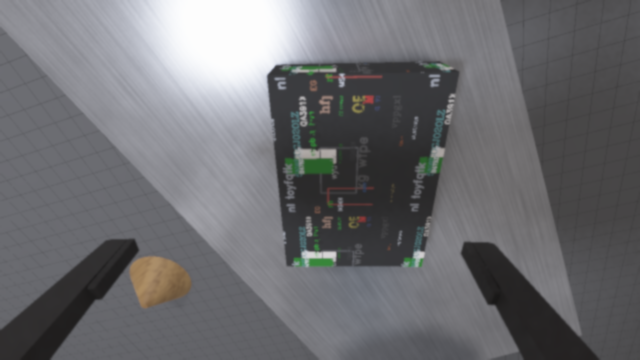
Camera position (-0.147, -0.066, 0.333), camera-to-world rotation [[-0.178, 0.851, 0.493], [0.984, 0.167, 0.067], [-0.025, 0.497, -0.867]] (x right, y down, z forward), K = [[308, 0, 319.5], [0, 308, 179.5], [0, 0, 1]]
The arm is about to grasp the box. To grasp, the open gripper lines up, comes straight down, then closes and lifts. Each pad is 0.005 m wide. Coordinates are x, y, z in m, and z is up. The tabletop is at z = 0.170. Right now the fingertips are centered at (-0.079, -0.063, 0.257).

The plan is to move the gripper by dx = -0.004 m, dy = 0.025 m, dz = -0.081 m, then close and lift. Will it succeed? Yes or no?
Yes

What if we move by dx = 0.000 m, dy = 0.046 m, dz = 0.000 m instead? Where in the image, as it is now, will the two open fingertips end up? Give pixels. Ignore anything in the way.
(275, 264) and (593, 267)

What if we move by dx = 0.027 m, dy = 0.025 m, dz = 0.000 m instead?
(213, 307) and (497, 311)

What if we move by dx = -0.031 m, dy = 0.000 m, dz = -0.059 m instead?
(201, 101) and (440, 100)
